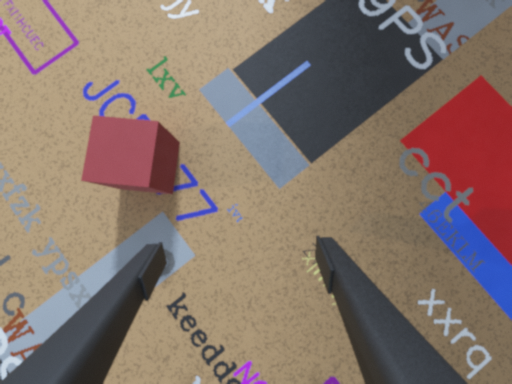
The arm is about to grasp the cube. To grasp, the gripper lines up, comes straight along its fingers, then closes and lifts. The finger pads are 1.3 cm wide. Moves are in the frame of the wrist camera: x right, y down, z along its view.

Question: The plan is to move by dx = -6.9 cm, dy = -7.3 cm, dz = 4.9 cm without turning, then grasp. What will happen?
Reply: It's held firmly, and lifts cleanly.
